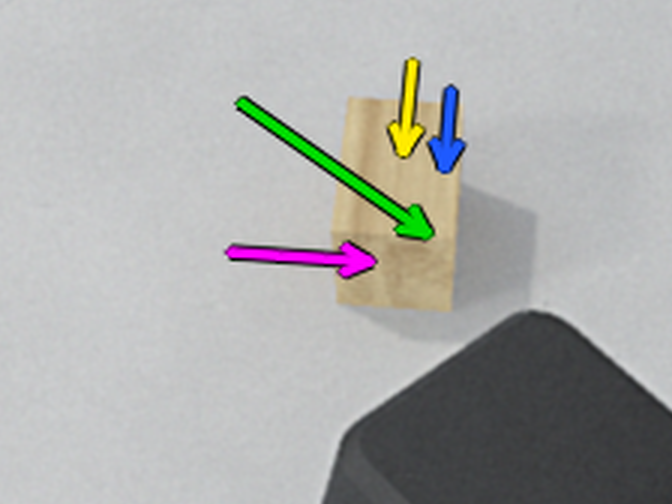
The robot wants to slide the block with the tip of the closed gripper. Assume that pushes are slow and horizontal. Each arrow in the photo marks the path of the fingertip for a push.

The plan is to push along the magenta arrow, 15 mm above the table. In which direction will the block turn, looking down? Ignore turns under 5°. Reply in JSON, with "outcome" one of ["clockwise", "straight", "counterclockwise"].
{"outcome": "counterclockwise"}
